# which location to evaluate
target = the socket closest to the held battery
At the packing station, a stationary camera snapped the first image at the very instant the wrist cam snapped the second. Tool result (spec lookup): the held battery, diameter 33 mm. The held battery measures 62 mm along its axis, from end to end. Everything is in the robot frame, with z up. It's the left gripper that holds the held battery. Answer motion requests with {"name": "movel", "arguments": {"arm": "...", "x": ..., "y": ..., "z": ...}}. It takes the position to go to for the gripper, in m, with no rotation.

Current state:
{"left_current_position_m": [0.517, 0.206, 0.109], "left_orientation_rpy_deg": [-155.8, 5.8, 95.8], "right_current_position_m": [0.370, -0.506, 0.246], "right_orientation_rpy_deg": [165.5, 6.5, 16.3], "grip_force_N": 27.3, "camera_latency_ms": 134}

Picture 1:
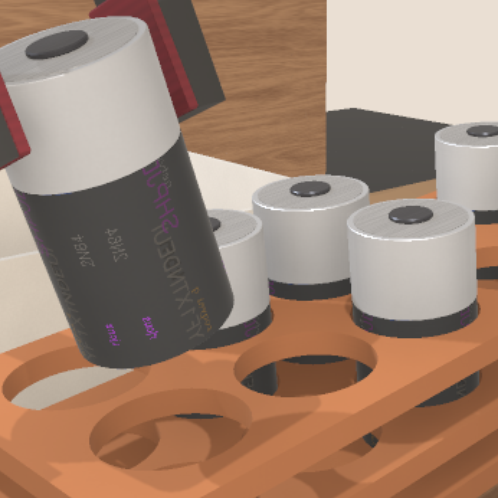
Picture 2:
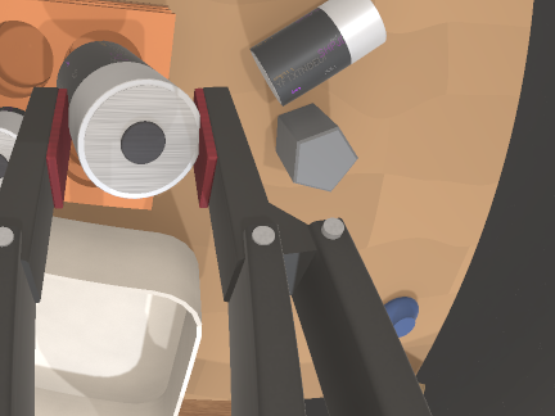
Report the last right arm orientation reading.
[165.5, 6.5, 16.3]
